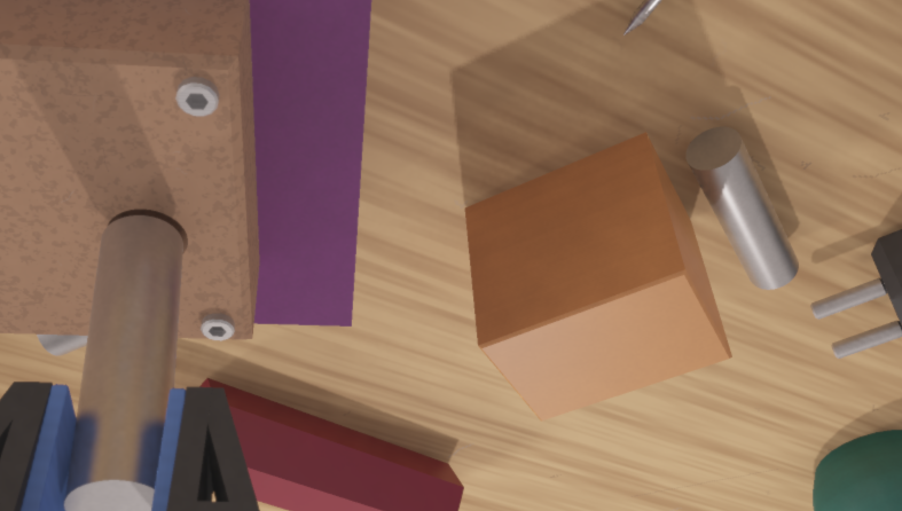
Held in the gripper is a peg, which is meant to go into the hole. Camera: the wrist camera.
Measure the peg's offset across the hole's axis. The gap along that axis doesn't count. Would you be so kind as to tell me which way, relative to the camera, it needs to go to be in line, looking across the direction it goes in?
Away from the camera
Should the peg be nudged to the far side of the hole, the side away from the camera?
Yes
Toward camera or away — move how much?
3.1 mm away from the camera.
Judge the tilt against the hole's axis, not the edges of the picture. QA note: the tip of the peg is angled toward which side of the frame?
Left
